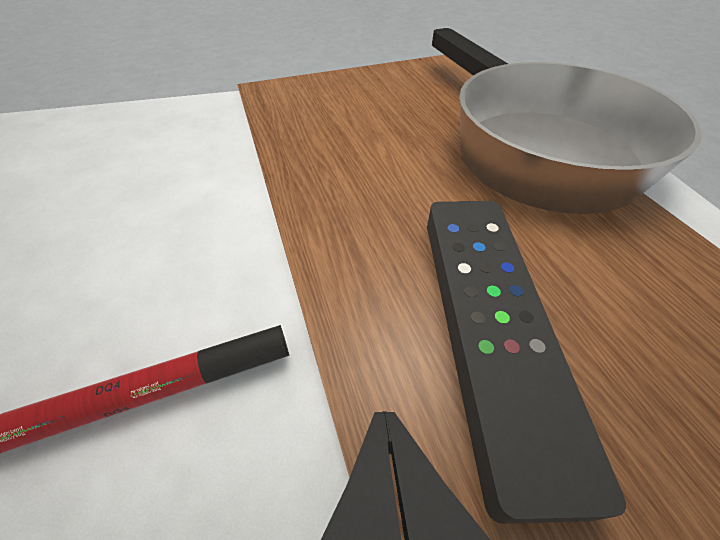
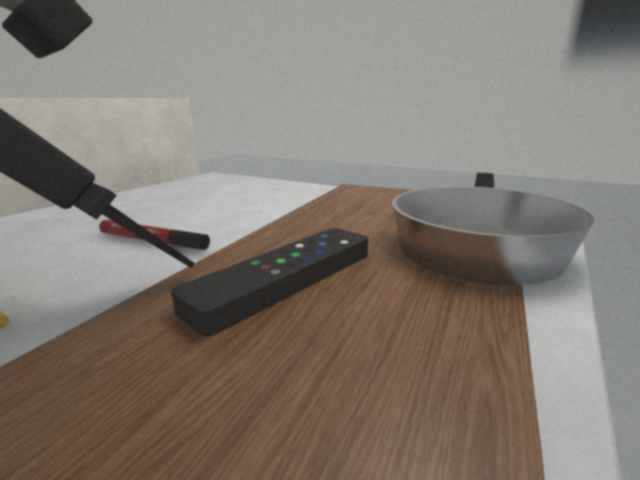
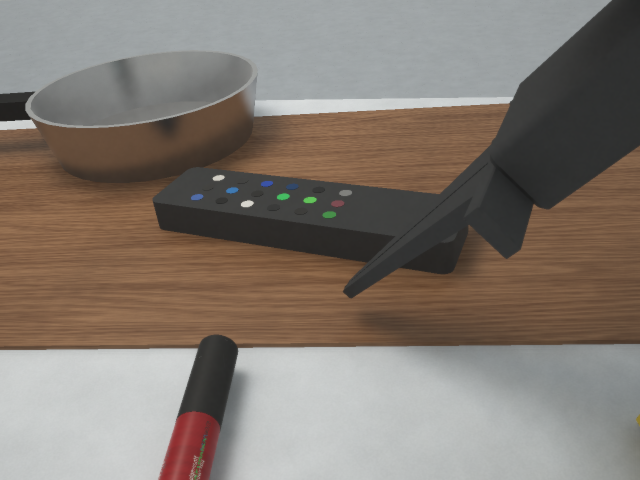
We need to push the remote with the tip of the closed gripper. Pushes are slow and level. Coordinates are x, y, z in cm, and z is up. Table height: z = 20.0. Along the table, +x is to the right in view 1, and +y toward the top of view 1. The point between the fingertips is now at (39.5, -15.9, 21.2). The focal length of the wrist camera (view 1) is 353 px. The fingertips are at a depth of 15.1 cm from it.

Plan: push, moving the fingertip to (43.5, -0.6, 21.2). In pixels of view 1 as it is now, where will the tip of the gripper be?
(431, 191)

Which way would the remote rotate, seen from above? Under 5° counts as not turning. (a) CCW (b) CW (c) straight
c
